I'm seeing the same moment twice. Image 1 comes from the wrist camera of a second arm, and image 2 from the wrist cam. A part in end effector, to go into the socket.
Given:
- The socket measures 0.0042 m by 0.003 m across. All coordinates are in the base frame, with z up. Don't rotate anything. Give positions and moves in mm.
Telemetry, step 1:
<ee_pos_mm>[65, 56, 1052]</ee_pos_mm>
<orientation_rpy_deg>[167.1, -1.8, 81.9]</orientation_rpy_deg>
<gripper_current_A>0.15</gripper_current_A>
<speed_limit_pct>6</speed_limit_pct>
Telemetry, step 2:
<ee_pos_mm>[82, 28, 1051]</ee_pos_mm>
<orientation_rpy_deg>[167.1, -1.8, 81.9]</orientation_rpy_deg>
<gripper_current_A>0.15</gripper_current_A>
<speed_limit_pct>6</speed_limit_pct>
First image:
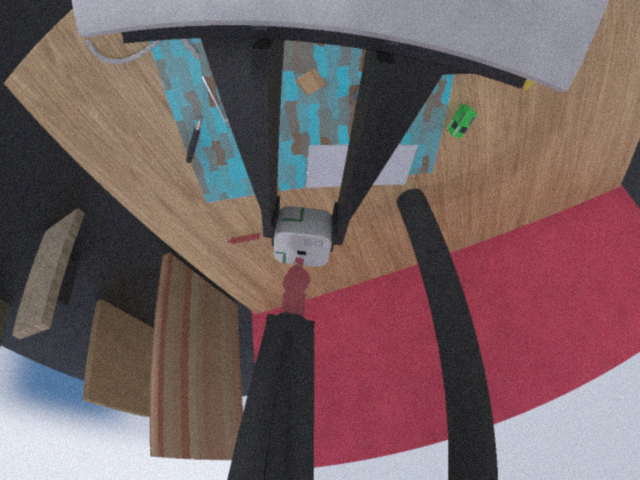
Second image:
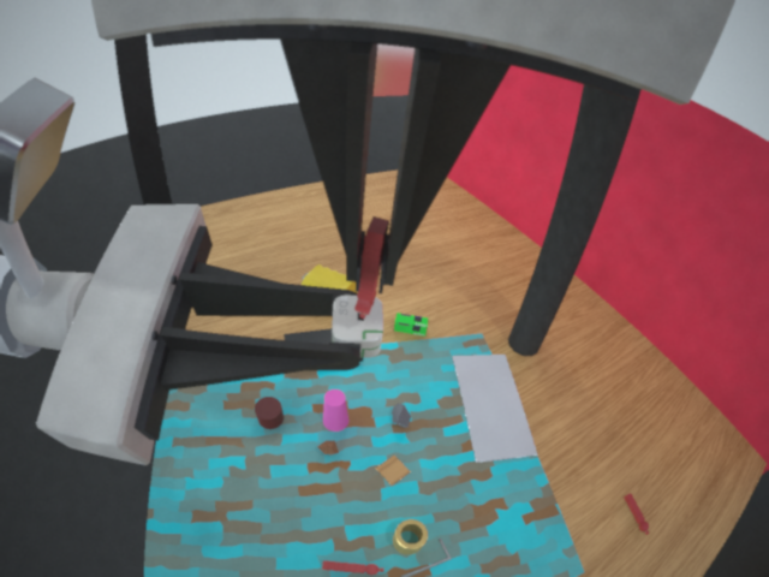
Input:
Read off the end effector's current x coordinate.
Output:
82 mm

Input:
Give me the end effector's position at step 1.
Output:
[65, 56, 1052]
